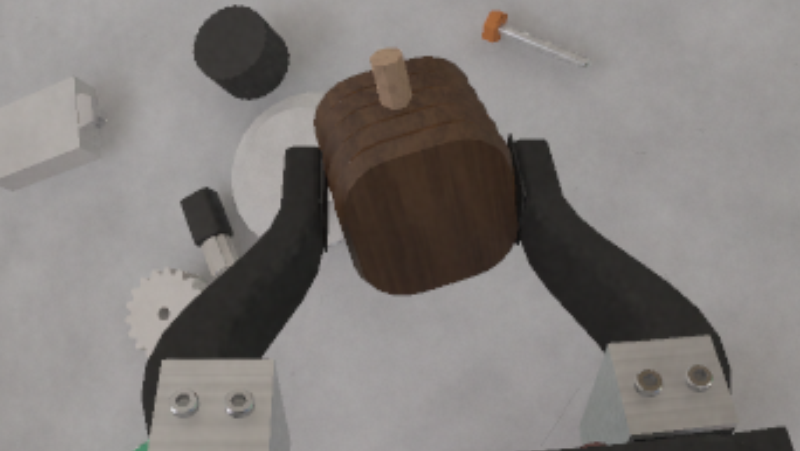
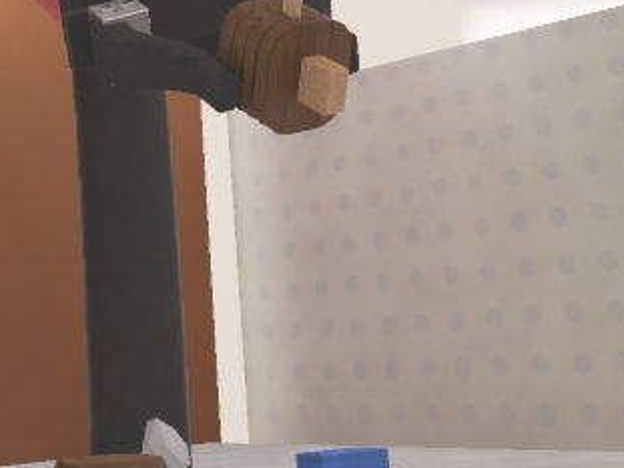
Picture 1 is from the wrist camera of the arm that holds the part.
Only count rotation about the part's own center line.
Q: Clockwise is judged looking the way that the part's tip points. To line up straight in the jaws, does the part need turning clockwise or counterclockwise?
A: clockwise

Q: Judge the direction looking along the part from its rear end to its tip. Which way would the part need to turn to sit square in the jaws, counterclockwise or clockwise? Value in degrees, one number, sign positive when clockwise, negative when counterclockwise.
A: 11

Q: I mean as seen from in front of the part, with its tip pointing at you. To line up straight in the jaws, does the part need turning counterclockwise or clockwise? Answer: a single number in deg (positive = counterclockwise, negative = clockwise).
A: 11

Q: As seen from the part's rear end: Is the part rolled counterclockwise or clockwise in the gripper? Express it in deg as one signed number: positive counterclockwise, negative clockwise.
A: 11
